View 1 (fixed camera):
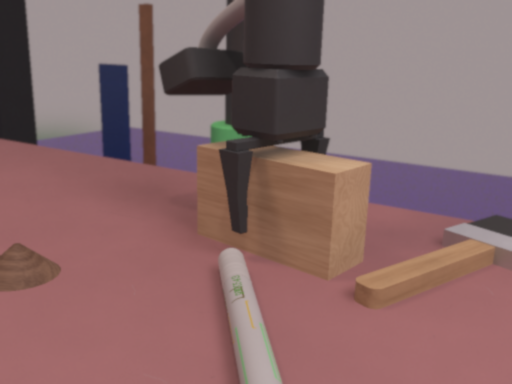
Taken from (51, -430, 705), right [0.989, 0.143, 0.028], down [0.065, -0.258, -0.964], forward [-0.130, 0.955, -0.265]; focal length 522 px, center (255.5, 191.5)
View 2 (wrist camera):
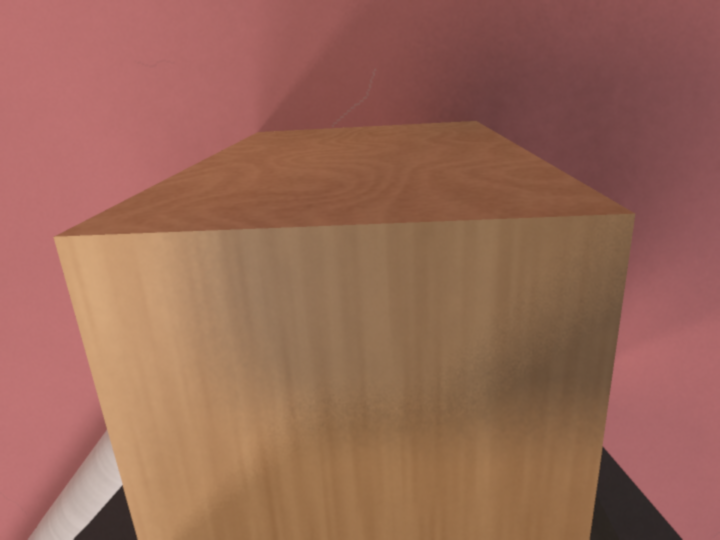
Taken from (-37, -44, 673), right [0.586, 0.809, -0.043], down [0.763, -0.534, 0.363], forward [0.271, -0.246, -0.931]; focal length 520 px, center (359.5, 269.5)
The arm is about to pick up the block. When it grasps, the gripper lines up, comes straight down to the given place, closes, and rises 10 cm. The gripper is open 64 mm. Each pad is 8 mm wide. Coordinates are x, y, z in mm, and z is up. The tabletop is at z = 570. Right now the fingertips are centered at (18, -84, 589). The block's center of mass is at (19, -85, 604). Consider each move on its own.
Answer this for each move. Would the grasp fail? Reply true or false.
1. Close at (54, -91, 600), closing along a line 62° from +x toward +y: true
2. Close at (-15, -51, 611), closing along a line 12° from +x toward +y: true
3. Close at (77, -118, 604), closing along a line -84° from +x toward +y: true
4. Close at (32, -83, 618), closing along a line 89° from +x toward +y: true
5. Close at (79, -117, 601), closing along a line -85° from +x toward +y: true
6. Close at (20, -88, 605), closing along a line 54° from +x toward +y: false
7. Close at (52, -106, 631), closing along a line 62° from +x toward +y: false
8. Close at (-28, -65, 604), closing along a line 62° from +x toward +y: false
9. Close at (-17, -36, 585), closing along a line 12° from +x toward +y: true
